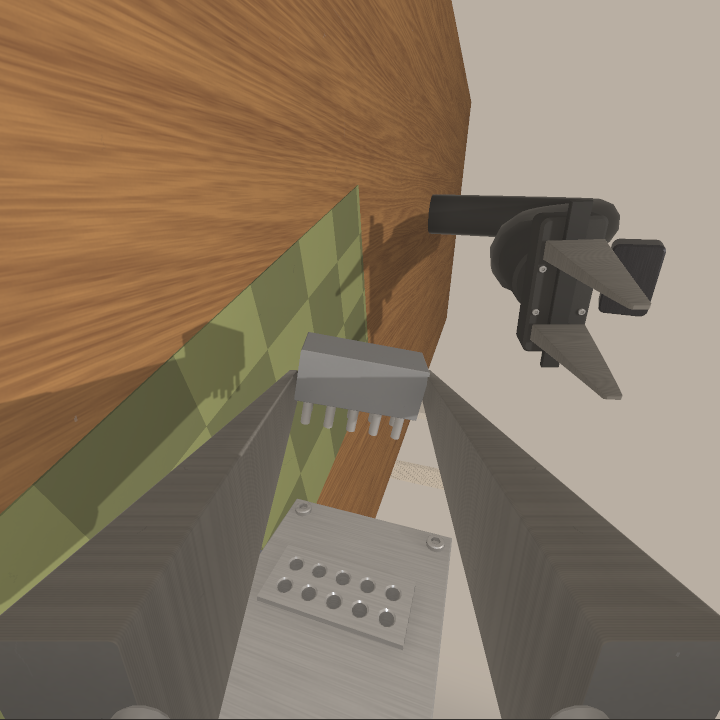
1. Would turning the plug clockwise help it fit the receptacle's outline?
Yes.

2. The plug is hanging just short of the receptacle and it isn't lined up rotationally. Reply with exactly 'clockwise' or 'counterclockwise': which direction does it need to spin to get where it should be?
clockwise

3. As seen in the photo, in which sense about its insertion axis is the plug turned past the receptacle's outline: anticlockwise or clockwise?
anticlockwise

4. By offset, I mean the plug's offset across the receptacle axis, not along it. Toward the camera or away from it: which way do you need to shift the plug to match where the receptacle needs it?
Toward

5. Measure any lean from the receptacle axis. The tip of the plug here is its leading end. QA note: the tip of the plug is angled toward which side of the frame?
Left

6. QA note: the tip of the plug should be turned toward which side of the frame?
Right

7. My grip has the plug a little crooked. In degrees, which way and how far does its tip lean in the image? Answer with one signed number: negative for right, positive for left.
9°

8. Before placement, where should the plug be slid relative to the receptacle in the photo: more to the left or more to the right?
It should be slid more to the left.

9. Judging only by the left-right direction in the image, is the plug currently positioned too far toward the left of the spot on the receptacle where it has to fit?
No

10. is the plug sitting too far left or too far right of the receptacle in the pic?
too far right

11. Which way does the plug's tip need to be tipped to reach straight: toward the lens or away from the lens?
Toward the lens, by 3°.

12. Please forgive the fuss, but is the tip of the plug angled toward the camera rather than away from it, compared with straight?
No
